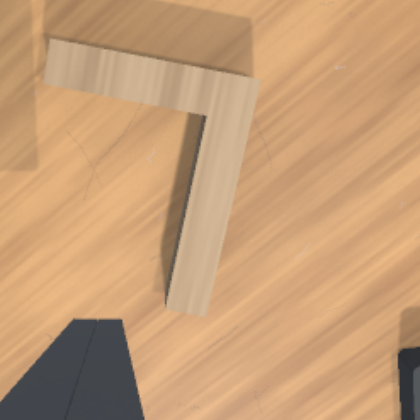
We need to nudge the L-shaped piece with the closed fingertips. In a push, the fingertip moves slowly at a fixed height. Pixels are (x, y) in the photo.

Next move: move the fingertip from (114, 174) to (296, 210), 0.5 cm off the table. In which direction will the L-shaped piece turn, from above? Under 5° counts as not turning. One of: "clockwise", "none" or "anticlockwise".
anticlockwise

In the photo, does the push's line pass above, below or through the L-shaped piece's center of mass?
Below it

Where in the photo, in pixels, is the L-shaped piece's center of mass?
(178, 149)

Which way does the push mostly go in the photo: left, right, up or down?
right
